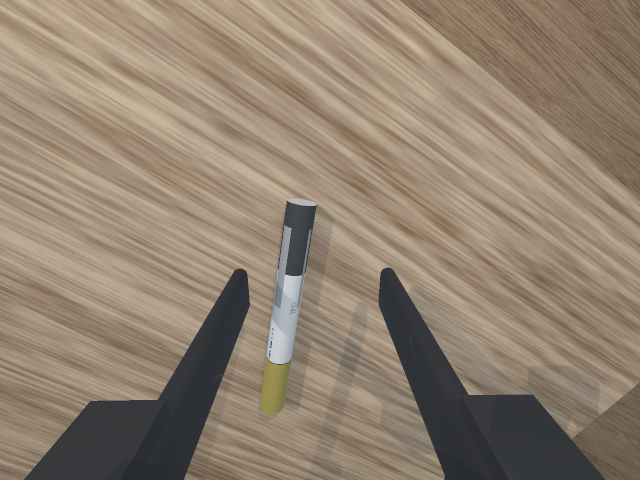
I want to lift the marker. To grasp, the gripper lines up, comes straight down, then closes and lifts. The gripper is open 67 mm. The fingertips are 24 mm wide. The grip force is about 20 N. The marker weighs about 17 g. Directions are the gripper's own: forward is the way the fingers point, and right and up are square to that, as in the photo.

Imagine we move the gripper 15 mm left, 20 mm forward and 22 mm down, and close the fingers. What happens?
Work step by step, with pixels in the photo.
Open fingertips: (234, 305) and (345, 304)
Their height above the table: 7 mm
Way in: clear.
The fingers overlap it by 10 mm from their tips.
Width at the pads: 18 mm
Once gripped, the pads press on it head-on.
Weight: about 17 g
Center of mass: (285, 315), 6 mm horizontally from the middle of where it's gripped
The pads can hold that.
Answer: It's held firmly, and lifts cleanly.
